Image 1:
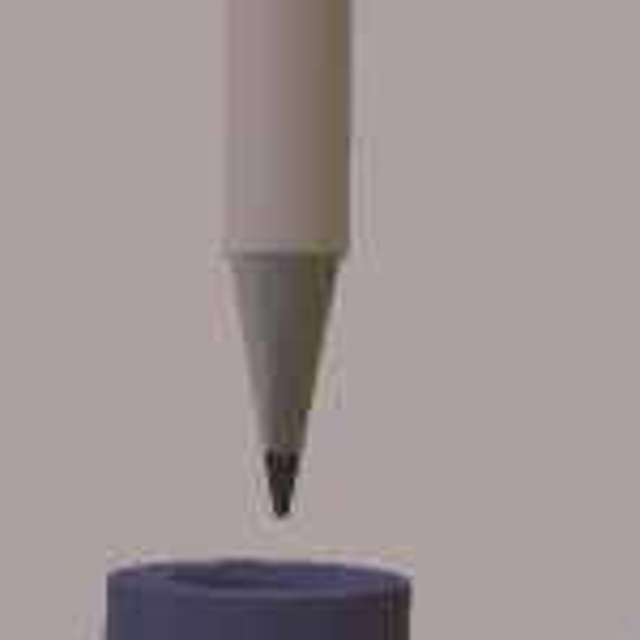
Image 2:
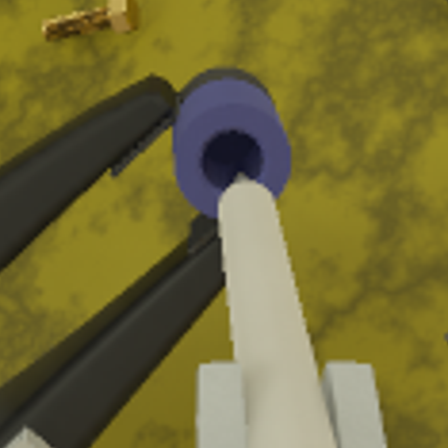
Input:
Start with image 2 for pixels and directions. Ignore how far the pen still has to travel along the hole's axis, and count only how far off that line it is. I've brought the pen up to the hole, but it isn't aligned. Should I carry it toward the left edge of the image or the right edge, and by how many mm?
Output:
The left edge, 1.0 mm
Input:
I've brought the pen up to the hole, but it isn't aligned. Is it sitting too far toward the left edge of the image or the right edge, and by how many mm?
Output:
The right edge, 1.0 mm
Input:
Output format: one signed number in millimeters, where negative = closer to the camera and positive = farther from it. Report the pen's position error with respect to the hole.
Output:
1.4
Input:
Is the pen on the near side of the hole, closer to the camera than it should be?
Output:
No
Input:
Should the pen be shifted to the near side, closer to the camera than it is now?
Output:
Yes
